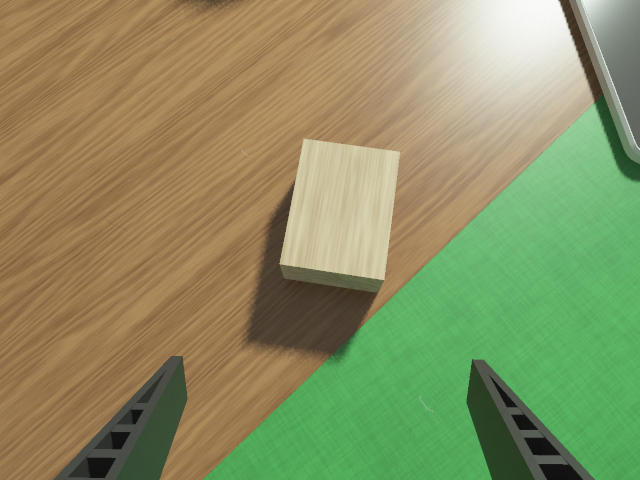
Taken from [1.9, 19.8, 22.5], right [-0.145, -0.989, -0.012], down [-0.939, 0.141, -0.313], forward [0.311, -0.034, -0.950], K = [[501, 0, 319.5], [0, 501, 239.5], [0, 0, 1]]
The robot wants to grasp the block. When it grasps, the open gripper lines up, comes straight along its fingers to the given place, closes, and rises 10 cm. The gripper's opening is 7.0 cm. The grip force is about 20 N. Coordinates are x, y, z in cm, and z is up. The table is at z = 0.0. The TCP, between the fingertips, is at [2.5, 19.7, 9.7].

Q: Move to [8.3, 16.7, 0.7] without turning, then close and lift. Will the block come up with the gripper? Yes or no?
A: No
